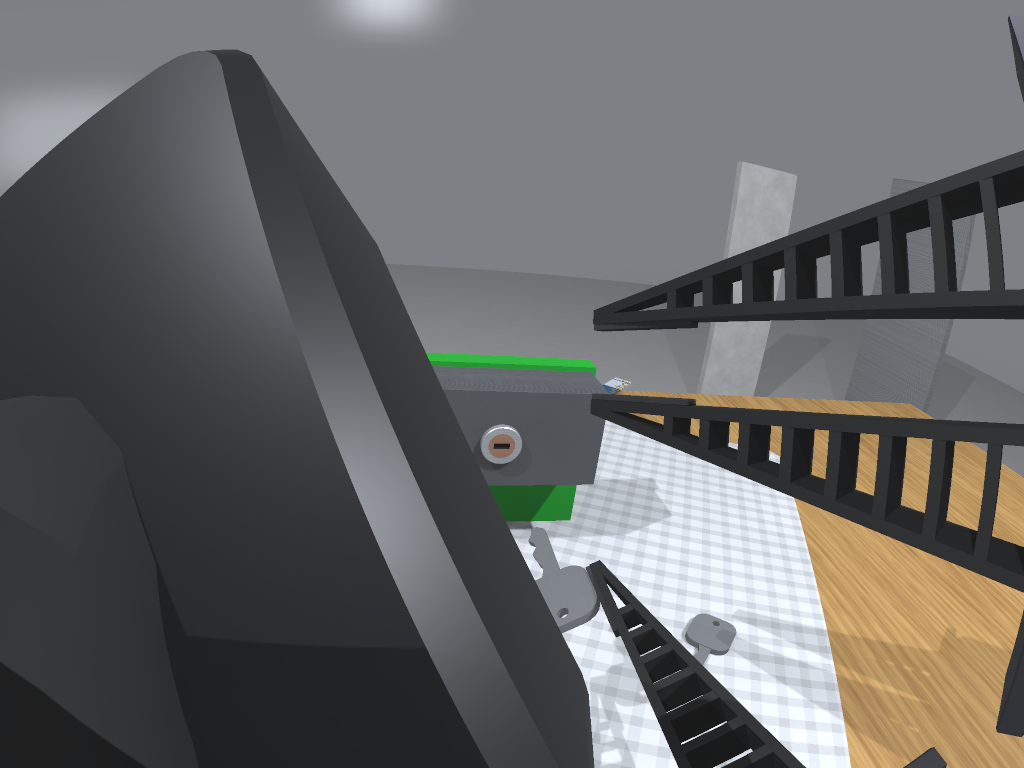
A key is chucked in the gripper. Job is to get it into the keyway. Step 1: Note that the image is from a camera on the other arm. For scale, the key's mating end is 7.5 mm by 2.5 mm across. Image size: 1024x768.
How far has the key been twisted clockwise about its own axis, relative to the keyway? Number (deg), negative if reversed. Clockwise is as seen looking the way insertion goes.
-29
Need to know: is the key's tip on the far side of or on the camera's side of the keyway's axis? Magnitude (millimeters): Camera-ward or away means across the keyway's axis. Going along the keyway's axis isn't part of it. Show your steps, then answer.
Tip at (534,530), keyway at (501,446)
Gap along the axis ≈ 76.9 mm
Pushed straight in, it lands at (503,438)
Its miss has a component of 6.4 px towards the camera
Scale that way ≈ 1.76 px/mm
Offset = 6.4 / 1.76 = 3.6 mm
=> 3.6 mm to the camera's side
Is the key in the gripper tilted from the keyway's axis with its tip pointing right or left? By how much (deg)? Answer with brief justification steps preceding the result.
Tip at (534,530)
50 mm back along its center line: (566,622)
If it were straight, that would be at (566,622)
The difference has a component of 0.0 px left
At about 3.24 px/mm, that's 0.0 / 3.24 = 0.0 mm
Its back end leans asin(0.0 / 50) = 0° that way
=> 0 deg
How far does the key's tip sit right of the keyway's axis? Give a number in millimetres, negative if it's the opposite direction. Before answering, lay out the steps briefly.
Tip at (534,530), keyway at (501,446)
Gap along the axis ≈ 76.9 mm
Pushed straight in, it lands at (503,438)
Its miss has a component of 4.0 px right
Scale that way ≈ 2.01 px/mm
Offset = 4.0 / 2.01 = 2.0 mm
=> 2.0
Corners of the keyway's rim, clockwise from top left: (494,443), (510,443), (509,449), (493,448)
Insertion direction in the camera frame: [-0.17, -0.37, 0.92]
